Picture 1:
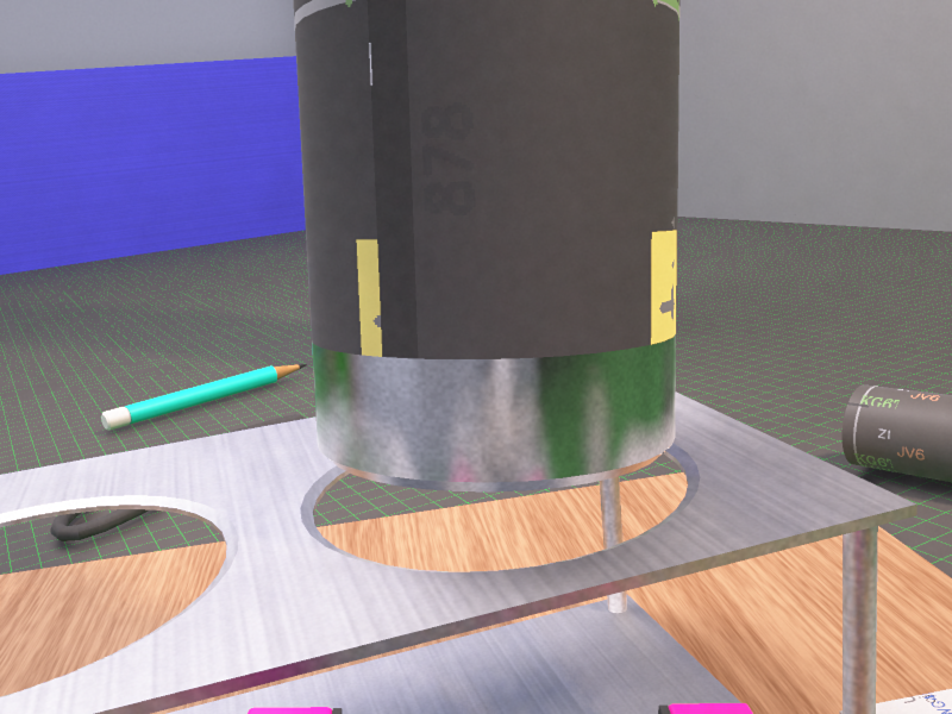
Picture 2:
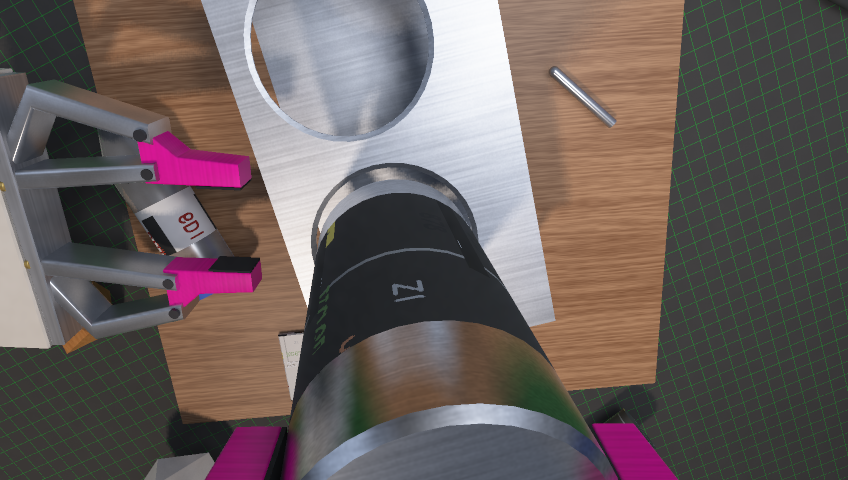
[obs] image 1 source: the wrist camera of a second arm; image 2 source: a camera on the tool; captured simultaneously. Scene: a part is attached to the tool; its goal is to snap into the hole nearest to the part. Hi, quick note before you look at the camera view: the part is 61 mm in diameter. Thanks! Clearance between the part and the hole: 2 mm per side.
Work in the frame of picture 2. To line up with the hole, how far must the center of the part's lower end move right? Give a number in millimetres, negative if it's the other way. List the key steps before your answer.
Leading end at (395, 251), hole at (395, 246)
Gap along the axis ≈ 6.6 mm
Pushed straight in, it lands at (395, 246)
Its miss has a component of 0.4 px right
Scale that way ≈ 2.43 px/mm
Offset = 0.4 / 2.43 = 0.2 mm
Answer: -0.2
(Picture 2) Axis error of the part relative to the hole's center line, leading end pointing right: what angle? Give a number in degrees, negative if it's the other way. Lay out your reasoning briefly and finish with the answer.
Leading end at (395, 251)
50 mm back along its center line: (407, 314)
If it were straight, that would be at (393, 303)
The difference has a component of 15.1 px right
At about 3.23 px/mm, that's 15.1 / 3.23 = 4.7 mm
Its back end leans asin(4.7 / 50) = 5° that way, so its leading end points left
Answer: -5
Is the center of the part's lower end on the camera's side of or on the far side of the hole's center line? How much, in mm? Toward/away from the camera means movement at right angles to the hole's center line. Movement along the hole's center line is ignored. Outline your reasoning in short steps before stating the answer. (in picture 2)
Picture 2: leading end at (395, 251), hole at (395, 246)
Picture 1: leading end at (495, 444), hole at (498, 480)
Let g be the gap along the axis, d the offset away from picture 2's camera, and s the offset to the right in picture 2
s ≈ 0.2 mm
In picture 2 it looks 2.2 mm out along the axis: 0.31 g + 0.95 d = 2.2
In picture 1 it looks 6.2 mm out along the axis: 0.93 g + 0.36 s = 6.2
Solving: g = 6.6 mm, d = 0.2 mm
Answer: Far side, 0.2 mm
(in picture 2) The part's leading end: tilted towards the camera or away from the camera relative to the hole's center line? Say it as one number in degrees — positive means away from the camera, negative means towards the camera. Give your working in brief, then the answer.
If it were straight, the part would be seen about 19° from end-on
It's seen about 24° from end-on
Its back end leans 24 - 19 = 5° away from the camera, so its leading end points towards the camera
Answer: -5
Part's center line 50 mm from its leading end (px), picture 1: (489, 149)
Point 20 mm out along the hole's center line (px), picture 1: (487, 370)
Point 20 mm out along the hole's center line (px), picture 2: (394, 262)
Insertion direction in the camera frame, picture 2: [-0.04, -0.31, 0.95]
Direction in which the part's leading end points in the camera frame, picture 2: [-0.13, -0.38, 0.92]
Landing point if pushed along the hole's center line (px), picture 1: (499, 479)
